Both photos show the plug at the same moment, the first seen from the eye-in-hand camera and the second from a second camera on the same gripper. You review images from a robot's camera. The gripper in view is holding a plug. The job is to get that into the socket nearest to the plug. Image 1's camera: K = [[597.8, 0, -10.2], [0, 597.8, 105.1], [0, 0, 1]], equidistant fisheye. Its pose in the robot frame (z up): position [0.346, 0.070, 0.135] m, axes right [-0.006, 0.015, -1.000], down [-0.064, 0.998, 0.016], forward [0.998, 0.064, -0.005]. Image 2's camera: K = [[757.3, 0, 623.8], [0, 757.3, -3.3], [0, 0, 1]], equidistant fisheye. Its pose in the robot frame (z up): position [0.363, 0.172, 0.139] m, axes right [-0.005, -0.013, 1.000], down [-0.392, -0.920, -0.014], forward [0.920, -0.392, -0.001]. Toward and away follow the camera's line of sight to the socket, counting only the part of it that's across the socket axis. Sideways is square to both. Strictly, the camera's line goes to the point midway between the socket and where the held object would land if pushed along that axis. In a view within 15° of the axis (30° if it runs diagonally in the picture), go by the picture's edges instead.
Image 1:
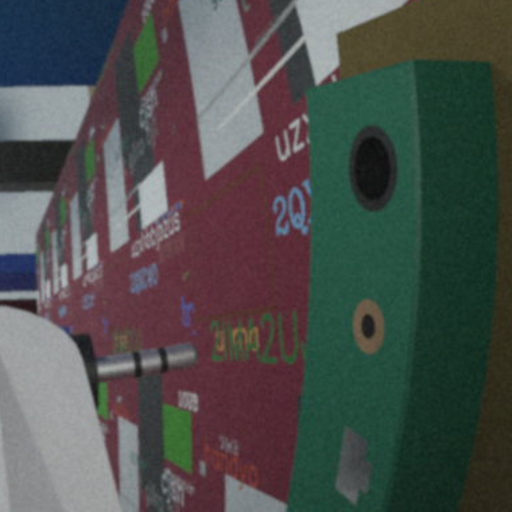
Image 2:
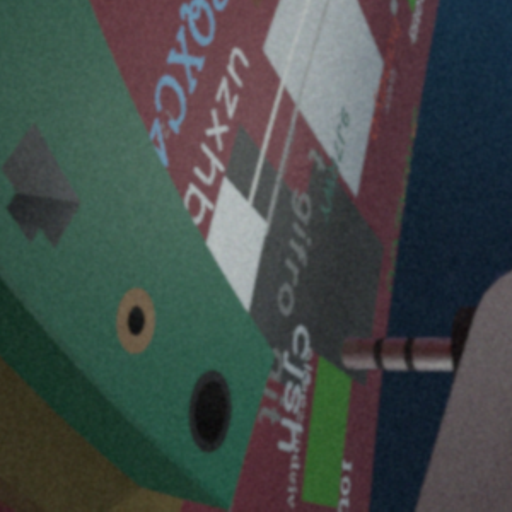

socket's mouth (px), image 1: x=368, y=326
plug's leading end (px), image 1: x=194, y=354
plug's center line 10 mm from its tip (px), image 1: x=122, y=366
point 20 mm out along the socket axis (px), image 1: x=252, y=346
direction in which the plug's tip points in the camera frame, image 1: [0.99, -0.10, -0.01]
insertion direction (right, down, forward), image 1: [1.00, -0.02, 0.01]
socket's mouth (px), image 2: x=136, y=320
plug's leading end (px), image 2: x=344, y=352
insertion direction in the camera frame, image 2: [-1.00, 0.01, 0.00]
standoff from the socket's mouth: 28.7 mm
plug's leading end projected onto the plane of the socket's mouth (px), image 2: x=135, y=320
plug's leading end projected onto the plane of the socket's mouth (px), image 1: x=368, y=326
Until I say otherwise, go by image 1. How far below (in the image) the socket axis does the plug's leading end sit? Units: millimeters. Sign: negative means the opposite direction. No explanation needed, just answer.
0.0
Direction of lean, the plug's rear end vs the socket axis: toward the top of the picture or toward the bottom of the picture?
down
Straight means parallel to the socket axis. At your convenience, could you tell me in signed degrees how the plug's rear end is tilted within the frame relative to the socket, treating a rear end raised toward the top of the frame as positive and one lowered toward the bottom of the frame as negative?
-4°
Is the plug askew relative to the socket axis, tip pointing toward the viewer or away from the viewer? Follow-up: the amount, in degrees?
toward, 3°
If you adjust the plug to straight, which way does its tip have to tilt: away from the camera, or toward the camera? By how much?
Away from the camera, 3 degrees
